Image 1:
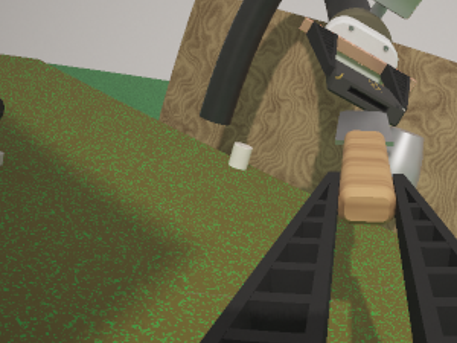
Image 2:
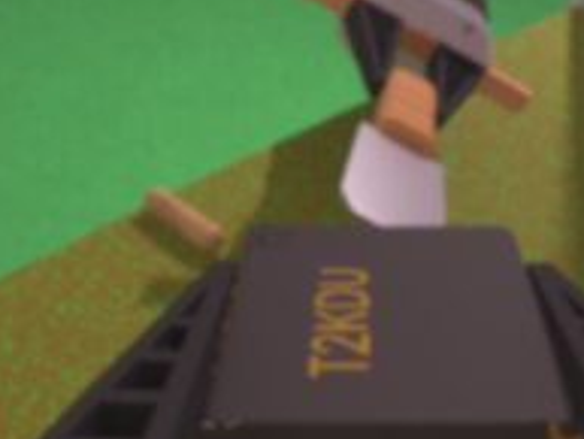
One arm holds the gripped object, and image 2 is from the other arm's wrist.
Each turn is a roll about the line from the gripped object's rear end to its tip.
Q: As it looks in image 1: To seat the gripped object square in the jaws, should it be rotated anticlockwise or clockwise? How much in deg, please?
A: 0°
